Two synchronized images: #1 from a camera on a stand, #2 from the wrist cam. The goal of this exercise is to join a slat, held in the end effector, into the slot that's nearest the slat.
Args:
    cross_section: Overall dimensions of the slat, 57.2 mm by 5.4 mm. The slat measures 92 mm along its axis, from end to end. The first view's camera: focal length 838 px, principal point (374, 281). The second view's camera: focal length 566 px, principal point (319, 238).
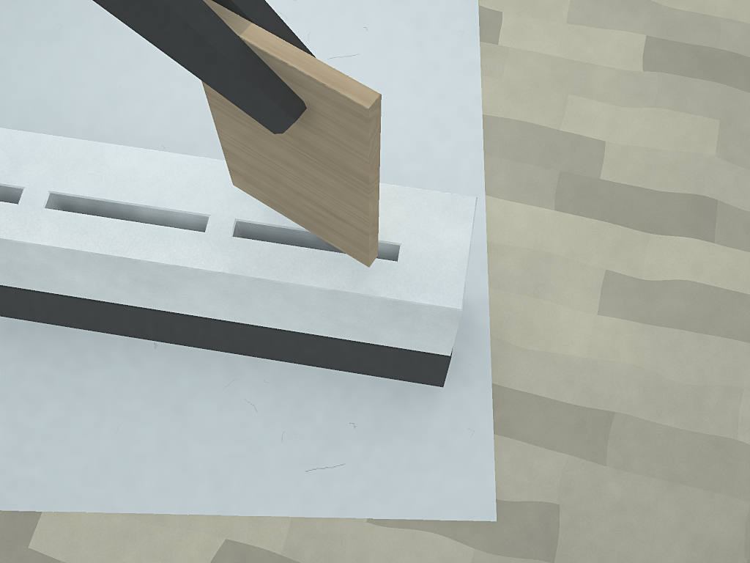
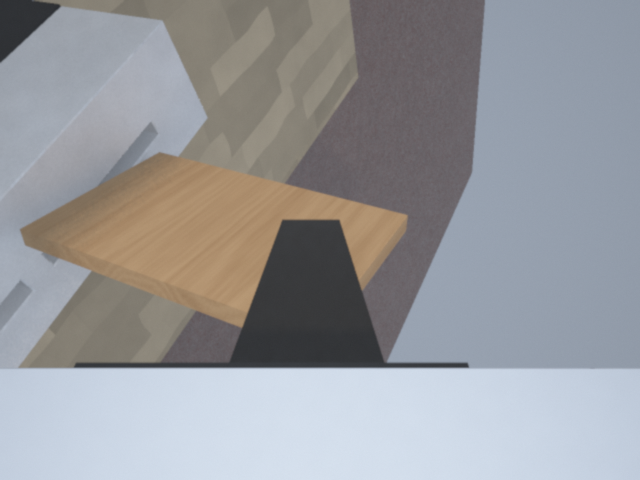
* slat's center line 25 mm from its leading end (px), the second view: (161, 212)
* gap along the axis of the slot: 4.3 mm
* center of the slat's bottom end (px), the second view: (99, 193)
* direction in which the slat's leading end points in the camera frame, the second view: [-0.89, -0.26, 0.38]
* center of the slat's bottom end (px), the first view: (304, 219)
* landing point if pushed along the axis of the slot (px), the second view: (89, 190)
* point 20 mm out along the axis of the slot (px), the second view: (153, 203)
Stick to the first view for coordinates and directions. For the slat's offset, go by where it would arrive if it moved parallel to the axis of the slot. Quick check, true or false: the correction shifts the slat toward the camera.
True
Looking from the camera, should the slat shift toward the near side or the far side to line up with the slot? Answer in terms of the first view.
Near side
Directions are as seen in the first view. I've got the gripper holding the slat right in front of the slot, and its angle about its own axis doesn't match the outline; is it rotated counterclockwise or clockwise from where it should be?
It's rotated 24.0° clockwise from where it should be.
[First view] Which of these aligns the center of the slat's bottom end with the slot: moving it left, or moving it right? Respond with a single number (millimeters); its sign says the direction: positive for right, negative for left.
+3.0
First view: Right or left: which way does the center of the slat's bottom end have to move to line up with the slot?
right
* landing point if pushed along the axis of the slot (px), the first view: (305, 225)
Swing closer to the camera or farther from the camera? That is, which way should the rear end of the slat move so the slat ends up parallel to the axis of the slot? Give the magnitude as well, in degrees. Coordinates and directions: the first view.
0.4° farther
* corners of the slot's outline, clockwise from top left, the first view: (236, 220), (400, 244), (397, 260), (232, 235)
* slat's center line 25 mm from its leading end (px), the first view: (298, 183)
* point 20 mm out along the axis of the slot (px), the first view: (312, 213)
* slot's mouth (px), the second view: (106, 189)
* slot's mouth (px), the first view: (316, 240)
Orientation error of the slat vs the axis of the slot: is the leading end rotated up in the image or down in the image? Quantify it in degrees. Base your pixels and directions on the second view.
0.2° down
